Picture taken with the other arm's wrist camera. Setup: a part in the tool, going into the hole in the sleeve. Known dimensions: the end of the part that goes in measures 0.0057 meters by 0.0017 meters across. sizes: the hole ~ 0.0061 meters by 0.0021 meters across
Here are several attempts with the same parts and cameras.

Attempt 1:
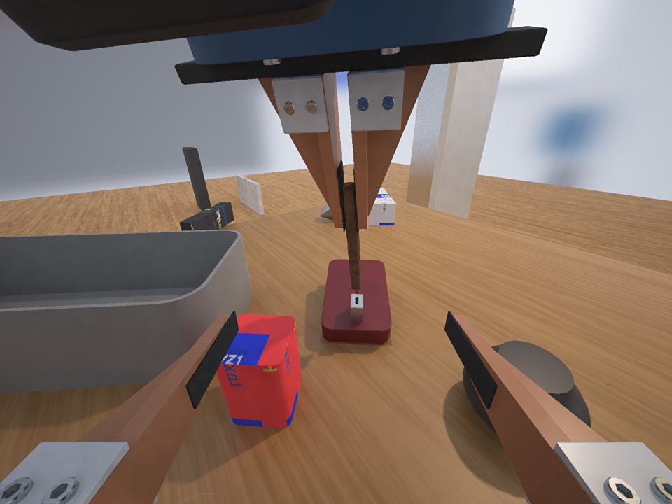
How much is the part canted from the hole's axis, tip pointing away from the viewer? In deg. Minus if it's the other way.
4
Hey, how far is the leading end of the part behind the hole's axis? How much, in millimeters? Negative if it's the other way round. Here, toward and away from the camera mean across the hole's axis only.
0.0
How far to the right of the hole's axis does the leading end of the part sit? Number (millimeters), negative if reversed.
0.0
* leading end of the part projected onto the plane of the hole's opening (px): (356, 300)

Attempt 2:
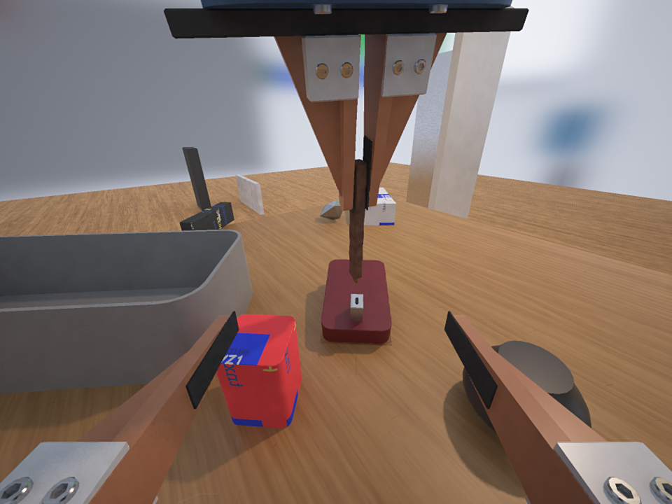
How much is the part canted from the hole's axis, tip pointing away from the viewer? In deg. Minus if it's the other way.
0
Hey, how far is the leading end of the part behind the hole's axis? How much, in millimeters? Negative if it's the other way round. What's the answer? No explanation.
0.6
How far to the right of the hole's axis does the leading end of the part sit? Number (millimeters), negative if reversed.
-1.5
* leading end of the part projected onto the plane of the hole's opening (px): (354, 299)

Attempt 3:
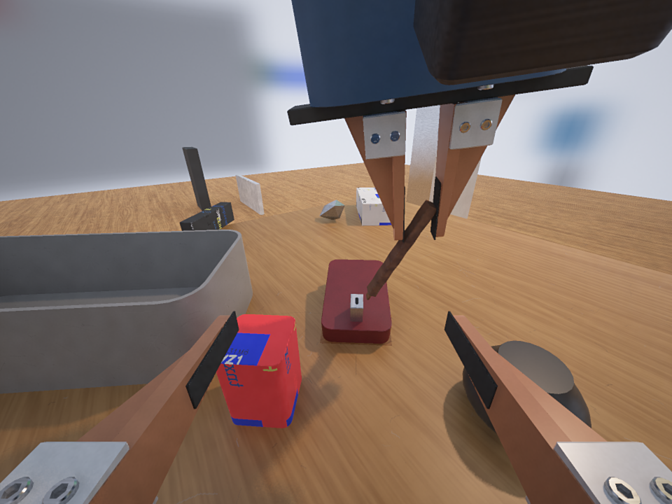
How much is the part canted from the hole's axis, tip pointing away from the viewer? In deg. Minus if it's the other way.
-6
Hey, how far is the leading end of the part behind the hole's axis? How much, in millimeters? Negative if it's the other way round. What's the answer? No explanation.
3.1
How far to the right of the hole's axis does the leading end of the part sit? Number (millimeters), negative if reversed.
7.0
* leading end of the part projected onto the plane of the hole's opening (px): (367, 298)

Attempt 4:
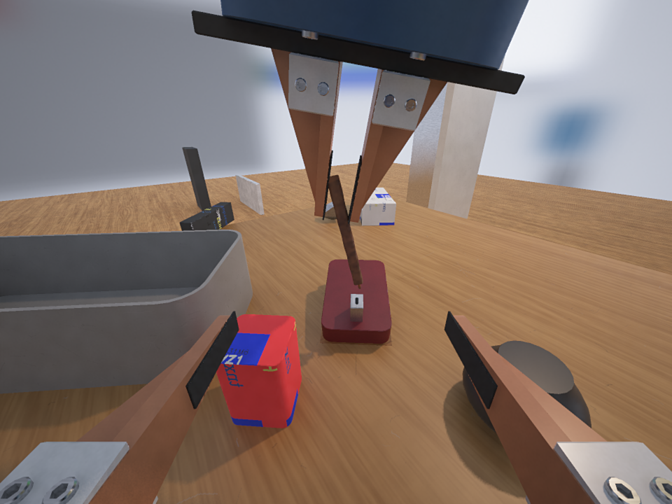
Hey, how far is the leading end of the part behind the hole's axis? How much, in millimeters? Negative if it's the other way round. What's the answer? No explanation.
2.6
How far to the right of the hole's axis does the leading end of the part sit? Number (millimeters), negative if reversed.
1.5
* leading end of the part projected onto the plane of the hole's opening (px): (359, 297)

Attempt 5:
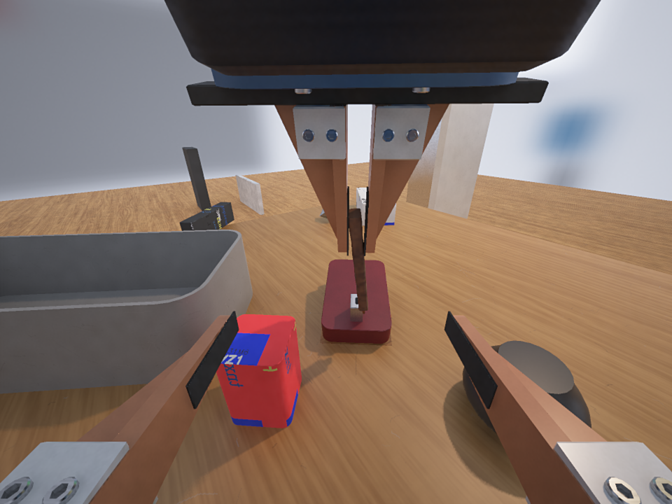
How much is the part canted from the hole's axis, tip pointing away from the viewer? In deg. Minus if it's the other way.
4
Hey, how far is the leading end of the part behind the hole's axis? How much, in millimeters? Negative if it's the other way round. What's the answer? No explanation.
-8.7
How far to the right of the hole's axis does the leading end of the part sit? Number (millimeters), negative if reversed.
5.1
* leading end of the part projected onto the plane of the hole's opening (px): (363, 311)

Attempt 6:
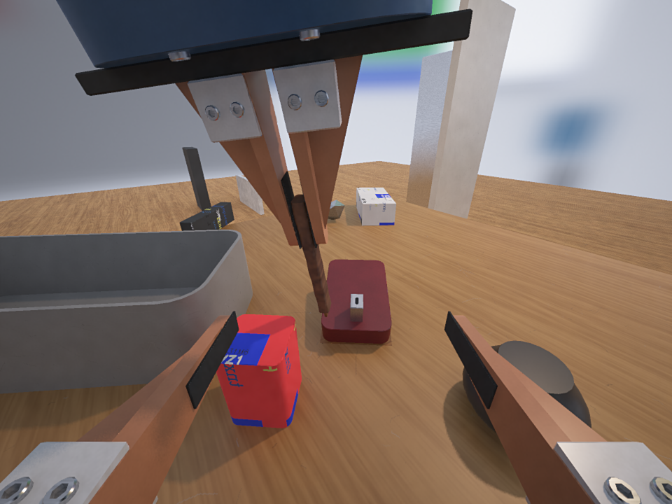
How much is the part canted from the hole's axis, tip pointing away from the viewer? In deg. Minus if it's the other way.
-1
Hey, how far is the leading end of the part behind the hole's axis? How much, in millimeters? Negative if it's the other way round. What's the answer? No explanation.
-18.9
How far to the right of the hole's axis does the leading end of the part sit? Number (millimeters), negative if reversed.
-19.5
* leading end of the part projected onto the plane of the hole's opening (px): (327, 324)

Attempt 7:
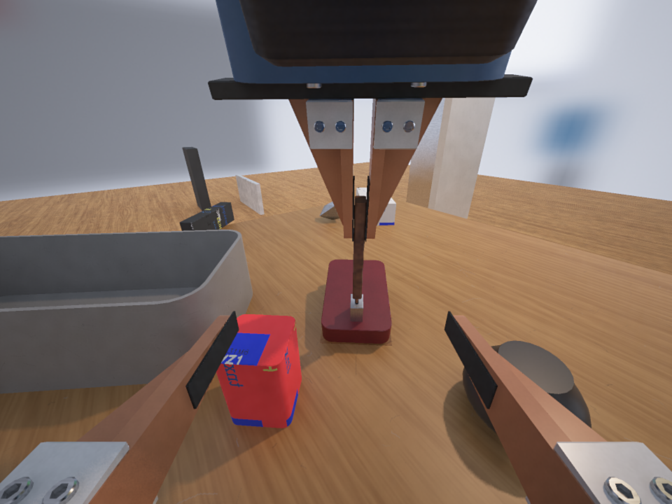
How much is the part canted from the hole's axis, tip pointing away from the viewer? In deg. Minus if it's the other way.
0
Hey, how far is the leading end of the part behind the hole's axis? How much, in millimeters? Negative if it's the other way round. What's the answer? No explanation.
0.0
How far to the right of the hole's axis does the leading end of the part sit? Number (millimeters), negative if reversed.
0.0
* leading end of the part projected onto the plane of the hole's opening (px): (356, 300)

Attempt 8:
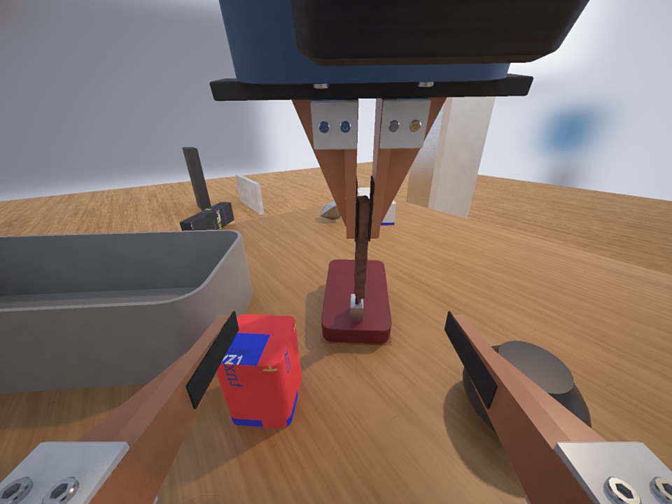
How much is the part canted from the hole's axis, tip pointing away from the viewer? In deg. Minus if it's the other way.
0
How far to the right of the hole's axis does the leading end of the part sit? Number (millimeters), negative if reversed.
1.5
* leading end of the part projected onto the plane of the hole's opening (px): (359, 300)
